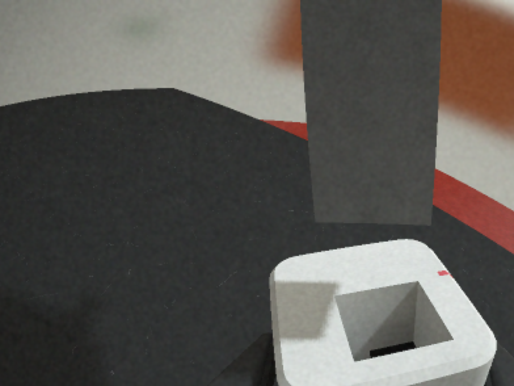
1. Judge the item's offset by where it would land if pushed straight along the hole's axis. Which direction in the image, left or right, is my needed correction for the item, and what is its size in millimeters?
Right, 2 mm
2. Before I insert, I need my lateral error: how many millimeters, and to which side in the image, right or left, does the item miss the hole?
2 mm, left
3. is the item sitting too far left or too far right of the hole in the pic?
too far left
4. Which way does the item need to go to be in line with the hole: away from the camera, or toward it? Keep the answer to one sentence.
It needs to go toward the camera.
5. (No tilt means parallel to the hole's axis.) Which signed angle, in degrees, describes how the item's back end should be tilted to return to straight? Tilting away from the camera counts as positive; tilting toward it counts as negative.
-2°
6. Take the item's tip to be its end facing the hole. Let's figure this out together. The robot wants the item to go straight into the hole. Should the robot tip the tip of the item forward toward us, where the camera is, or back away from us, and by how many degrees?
Back away from us, 2 degrees.
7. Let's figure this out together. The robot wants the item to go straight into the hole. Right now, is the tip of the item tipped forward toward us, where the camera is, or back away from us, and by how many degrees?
Forward toward us, 2 degrees.
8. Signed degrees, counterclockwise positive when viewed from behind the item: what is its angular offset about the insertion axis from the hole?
-20
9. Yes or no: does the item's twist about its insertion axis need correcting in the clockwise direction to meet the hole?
No
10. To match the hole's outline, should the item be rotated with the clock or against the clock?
against
